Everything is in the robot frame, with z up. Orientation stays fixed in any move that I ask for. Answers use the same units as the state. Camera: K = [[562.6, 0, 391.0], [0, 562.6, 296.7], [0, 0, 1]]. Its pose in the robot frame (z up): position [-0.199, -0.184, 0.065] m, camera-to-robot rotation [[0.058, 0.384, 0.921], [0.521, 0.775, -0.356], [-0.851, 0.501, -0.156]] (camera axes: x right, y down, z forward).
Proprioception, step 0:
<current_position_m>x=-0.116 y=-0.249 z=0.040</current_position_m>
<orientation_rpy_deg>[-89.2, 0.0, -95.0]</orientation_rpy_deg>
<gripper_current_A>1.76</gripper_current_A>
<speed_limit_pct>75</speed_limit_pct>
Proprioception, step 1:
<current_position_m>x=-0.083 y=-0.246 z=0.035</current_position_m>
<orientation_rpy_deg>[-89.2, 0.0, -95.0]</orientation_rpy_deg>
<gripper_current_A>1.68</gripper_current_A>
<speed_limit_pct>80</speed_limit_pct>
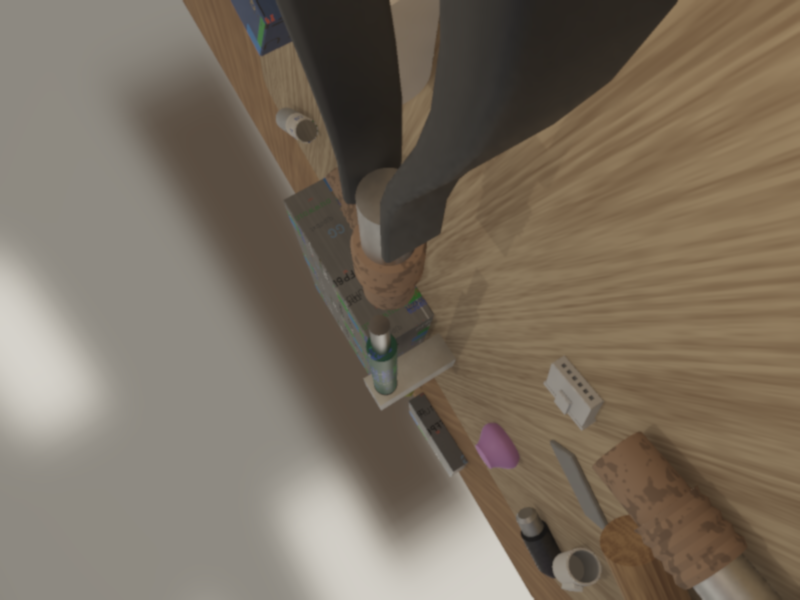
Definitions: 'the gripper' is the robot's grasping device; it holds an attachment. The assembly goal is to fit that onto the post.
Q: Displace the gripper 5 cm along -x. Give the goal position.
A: x=-0.133 y=-0.246 z=0.035
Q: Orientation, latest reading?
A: [-89.2, 0.0, -95.0]
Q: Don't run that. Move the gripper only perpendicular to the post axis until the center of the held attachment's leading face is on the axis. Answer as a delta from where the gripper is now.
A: x=0.000 y=0.002 z=0.006
